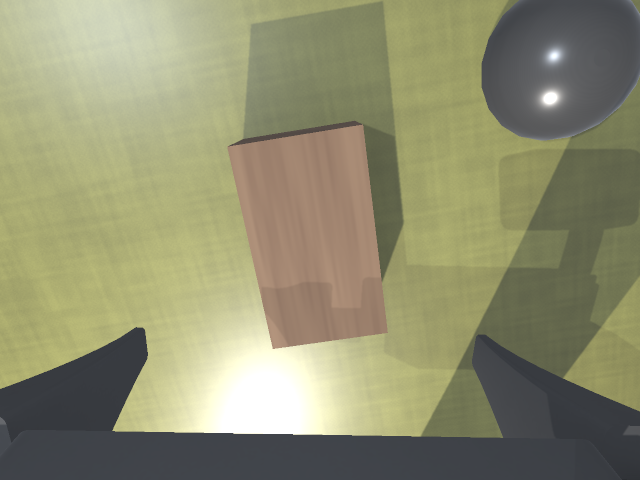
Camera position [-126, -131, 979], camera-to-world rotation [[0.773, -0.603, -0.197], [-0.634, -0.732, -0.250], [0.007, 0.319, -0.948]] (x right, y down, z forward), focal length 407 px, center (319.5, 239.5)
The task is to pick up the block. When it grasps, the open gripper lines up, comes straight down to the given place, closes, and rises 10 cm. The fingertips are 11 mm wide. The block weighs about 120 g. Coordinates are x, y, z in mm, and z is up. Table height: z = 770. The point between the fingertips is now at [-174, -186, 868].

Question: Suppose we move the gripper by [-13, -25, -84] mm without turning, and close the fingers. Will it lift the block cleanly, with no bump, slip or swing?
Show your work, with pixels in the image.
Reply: Open fingertips: [226, 300] and [420, 304]
Their height above the table: 14 mm
Way in: clear.
The fingers overlap it by 24 mm from their tips.
Width at the pads: 59 mm
Once gripped, the pads press on it about 5° from head-on.
Weight: about 120 g
Center of mass: [314, 234], 42 mm horizontally from the middle of where it's gripped
The pads can hold that.
Answer: Yes

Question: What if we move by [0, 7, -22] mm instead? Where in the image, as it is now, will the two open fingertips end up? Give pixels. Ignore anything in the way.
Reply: [157, 295] and [441, 301]

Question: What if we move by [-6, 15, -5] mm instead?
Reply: [104, 314] and [427, 321]
